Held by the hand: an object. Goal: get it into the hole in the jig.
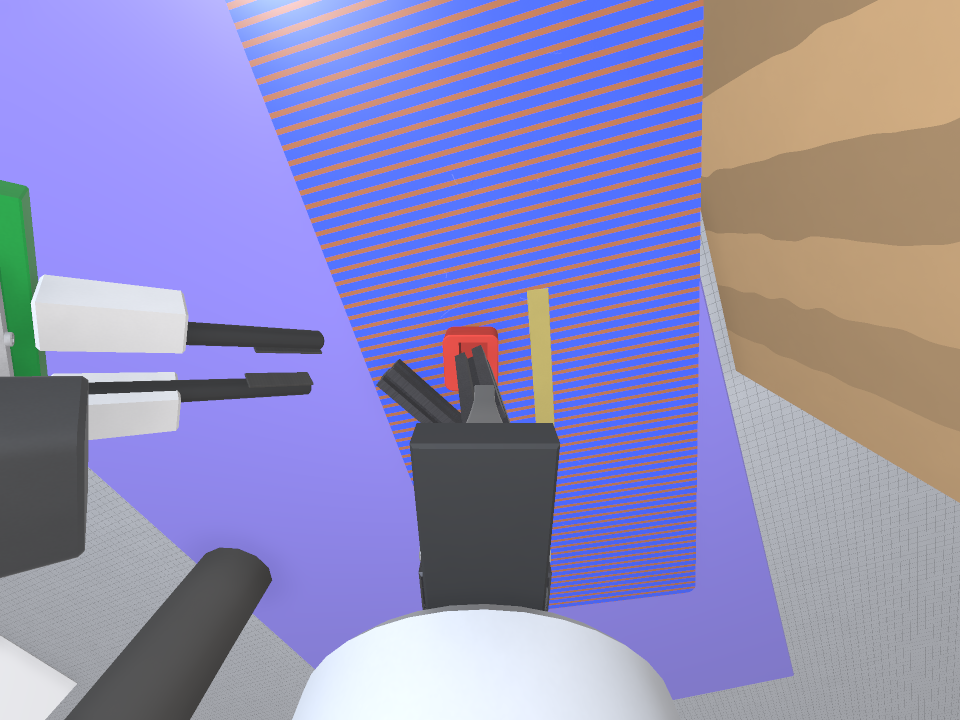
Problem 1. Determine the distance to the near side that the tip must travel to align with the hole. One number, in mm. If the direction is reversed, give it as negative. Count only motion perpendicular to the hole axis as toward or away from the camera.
2.6

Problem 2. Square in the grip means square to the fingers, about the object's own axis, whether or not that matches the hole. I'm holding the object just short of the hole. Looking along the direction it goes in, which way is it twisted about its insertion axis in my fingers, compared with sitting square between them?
Counterclockwise

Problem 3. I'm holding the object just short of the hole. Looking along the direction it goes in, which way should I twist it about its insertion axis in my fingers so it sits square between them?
Clockwise

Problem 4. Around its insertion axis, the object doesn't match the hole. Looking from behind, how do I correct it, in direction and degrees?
Clockwise by 22°

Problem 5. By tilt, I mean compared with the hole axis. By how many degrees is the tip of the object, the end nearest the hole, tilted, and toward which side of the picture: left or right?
8° to the left

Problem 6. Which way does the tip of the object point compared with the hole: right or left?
Left

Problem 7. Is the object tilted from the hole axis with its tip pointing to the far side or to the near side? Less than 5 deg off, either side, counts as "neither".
neither
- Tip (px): (473, 362)
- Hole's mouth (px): (473, 355)
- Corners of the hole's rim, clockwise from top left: (458, 342), (487, 342), (487, 368), (459, 368)
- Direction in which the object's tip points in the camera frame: [-0.10, -0.39, 0.91]
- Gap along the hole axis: 5.6 mm
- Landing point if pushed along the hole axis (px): (473, 359)
